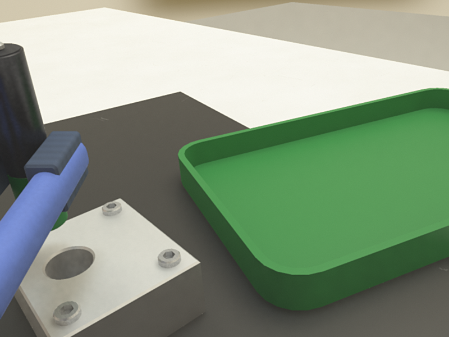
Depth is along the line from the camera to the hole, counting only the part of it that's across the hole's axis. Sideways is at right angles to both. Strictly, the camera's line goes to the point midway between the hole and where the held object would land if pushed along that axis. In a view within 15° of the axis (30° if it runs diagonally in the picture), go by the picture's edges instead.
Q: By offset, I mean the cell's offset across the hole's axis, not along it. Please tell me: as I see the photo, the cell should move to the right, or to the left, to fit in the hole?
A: To the right

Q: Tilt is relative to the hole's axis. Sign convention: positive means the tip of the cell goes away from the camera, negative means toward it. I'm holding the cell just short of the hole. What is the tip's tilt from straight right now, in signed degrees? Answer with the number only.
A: 5

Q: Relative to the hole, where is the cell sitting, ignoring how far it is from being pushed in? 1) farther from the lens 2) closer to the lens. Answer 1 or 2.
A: 1

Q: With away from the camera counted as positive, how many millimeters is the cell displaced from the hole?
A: 6.0 mm

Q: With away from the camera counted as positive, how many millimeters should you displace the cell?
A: -6.0 mm
